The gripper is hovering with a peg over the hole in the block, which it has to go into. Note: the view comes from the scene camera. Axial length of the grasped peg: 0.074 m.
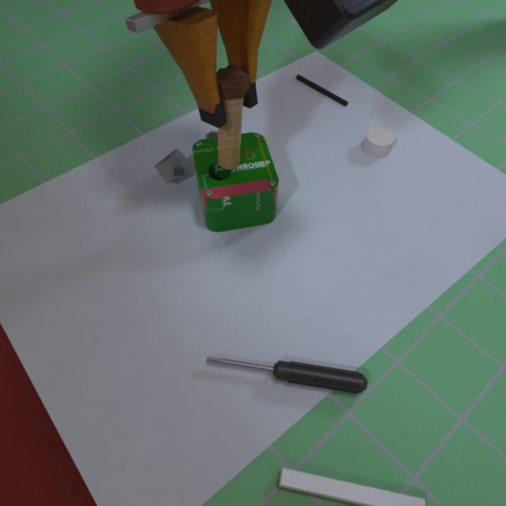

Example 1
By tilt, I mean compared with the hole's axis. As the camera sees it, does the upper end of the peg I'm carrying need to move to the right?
No
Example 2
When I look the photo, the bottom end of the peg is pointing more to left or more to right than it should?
left
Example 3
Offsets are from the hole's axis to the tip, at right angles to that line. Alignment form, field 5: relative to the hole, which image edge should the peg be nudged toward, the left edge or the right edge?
Left edge
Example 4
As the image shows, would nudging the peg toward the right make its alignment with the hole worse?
Yes
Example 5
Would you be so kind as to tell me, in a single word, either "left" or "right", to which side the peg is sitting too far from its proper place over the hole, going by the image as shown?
right
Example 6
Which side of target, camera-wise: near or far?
Far.
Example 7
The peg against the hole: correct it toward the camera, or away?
toward the camera
